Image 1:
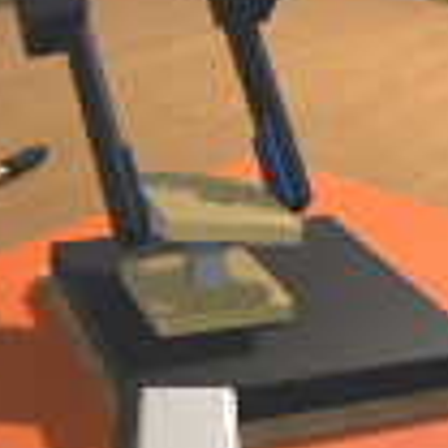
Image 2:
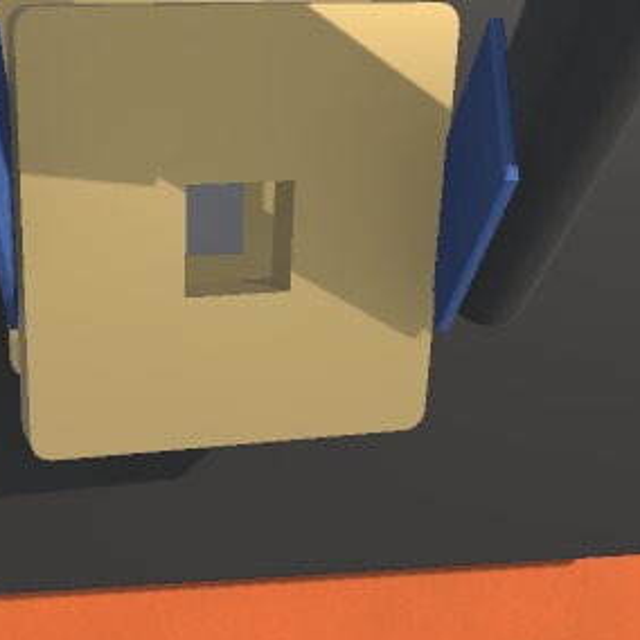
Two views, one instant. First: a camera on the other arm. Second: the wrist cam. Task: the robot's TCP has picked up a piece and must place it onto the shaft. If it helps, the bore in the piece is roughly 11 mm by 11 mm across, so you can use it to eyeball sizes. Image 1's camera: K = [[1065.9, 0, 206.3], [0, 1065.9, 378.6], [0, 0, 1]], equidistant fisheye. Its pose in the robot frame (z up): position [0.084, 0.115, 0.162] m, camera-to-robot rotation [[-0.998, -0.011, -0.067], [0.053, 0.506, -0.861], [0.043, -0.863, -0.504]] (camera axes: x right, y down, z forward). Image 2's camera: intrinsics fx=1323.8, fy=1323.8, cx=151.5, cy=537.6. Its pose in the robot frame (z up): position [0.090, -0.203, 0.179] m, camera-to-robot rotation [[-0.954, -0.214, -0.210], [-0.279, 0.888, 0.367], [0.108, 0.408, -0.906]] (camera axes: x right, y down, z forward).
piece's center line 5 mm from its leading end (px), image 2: (236, 237)
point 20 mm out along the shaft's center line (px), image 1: (208, 187)
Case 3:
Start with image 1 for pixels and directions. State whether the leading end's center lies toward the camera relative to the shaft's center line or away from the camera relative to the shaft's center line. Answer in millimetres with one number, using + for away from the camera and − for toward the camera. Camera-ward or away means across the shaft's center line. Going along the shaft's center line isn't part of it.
0.4
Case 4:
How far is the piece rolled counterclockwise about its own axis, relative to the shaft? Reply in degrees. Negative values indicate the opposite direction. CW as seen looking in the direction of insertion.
-1
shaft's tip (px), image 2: (197, 209)
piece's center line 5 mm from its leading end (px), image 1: (213, 200)
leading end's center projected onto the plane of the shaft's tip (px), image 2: (206, 208)
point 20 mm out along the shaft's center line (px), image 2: (226, 247)
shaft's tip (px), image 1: (205, 248)
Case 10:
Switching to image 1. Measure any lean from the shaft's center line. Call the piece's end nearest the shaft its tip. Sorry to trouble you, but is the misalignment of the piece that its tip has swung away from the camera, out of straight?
No
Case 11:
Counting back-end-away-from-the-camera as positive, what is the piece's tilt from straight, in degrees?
3 degrees
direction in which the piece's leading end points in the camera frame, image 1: [-0.17, 0.87, 0.46]
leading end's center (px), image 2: (222, 227)
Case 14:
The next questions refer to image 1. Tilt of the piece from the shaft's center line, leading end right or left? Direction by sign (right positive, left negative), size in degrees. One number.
-7
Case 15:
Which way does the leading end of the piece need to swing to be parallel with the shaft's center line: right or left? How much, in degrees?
7° right
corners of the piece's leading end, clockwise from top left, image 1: (123, 188), (249, 194), (302, 245), (164, 240)
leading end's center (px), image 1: (210, 215)
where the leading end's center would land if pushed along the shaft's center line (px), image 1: (208, 248)
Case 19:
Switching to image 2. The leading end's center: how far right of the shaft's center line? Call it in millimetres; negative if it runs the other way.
1.0
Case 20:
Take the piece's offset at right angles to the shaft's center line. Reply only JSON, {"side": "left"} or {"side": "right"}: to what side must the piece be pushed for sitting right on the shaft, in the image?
{"side": "left"}
